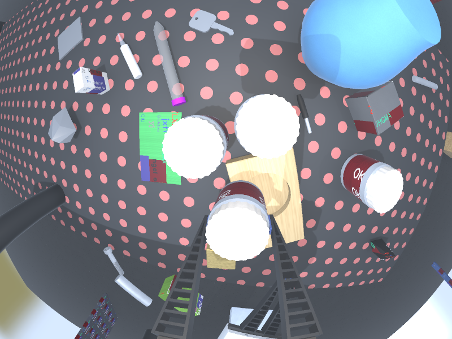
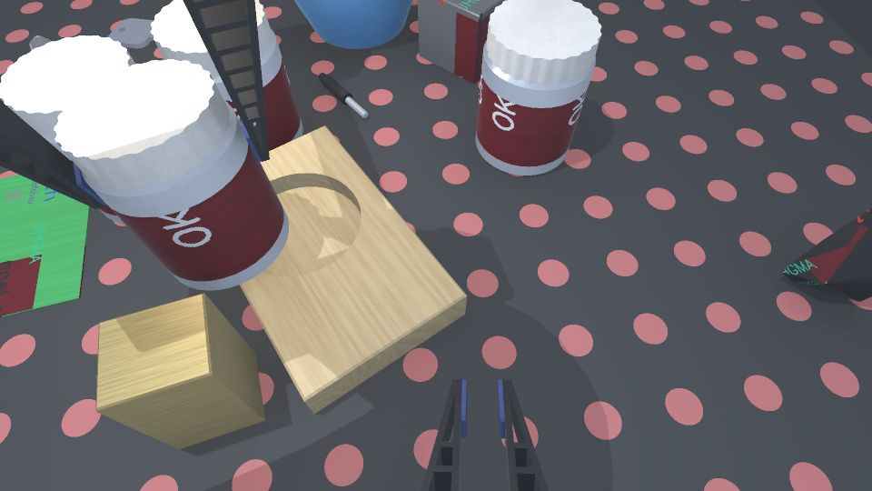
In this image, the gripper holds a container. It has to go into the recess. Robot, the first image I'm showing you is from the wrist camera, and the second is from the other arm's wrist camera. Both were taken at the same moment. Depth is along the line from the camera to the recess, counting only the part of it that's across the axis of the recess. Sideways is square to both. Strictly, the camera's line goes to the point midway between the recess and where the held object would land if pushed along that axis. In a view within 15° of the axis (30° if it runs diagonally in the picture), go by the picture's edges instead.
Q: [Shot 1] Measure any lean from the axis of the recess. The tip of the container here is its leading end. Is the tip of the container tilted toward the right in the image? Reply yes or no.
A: yes
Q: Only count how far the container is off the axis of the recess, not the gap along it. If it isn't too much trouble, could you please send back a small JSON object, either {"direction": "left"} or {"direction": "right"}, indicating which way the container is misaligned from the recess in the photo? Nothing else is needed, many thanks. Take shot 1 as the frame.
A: {"direction": "left"}
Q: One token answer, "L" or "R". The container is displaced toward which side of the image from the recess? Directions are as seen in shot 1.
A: L
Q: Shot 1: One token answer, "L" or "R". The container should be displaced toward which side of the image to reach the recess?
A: R
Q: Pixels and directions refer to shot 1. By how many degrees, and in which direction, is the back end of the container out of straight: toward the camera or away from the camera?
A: 5°, toward the camera
